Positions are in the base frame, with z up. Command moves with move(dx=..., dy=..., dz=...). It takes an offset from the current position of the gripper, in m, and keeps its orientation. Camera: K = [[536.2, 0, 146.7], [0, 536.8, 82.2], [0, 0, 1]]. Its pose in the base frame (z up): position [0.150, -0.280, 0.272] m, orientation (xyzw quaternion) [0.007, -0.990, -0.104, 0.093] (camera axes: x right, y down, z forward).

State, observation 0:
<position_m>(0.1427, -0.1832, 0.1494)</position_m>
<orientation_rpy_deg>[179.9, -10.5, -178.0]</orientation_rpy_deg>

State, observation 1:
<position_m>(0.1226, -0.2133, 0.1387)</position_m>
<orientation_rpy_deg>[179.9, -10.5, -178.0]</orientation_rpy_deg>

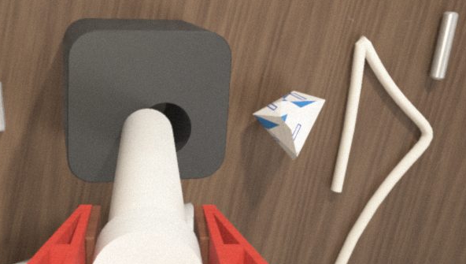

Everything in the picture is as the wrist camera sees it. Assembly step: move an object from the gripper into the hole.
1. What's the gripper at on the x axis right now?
0.1226
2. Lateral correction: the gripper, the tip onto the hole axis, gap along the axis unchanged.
move(dx=-0.0080, dy=-0.0006, dz=0.0000)
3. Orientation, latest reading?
[179.9, -10.5, -178.0]
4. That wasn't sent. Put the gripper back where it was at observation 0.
move(dx=0.0201, dy=0.0301, dz=0.0107)
